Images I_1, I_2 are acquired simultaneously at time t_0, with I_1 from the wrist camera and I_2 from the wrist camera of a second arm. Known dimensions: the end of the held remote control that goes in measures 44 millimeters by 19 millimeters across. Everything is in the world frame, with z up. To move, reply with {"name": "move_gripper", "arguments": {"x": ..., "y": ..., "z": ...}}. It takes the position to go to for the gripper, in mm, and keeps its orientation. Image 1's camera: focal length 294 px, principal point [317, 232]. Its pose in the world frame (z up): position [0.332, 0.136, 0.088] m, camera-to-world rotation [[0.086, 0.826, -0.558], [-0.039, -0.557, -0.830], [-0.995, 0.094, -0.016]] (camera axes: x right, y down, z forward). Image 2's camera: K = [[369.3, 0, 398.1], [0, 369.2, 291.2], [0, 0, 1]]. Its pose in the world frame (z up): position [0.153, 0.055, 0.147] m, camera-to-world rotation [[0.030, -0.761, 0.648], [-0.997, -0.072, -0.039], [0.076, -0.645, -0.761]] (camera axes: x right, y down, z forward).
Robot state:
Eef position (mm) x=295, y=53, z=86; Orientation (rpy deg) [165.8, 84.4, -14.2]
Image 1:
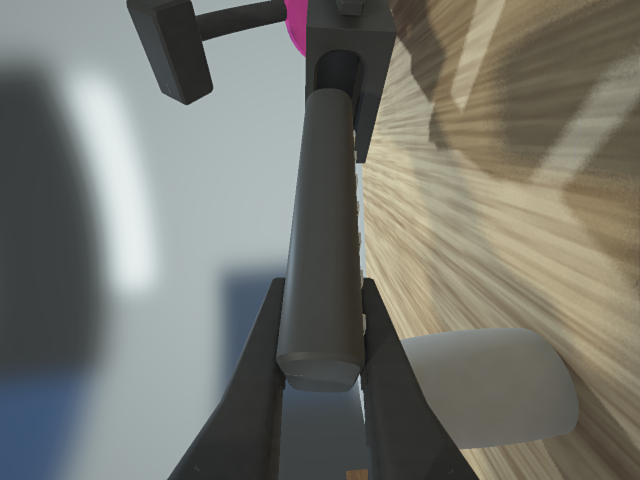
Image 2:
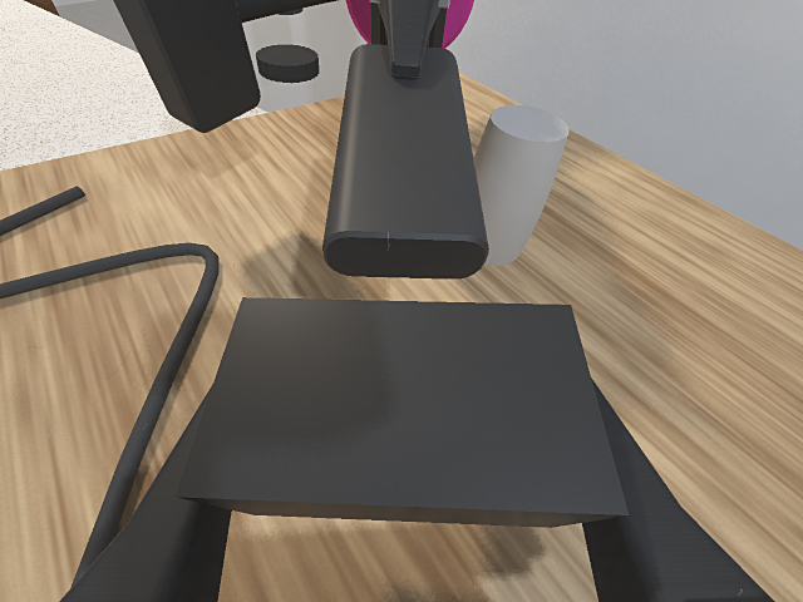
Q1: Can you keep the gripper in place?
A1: {"name": "move_gripper", "arguments": {"x": 295, "y": 53, "z": 86}}

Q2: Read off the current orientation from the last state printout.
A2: [165.8, 84.4, -14.2]
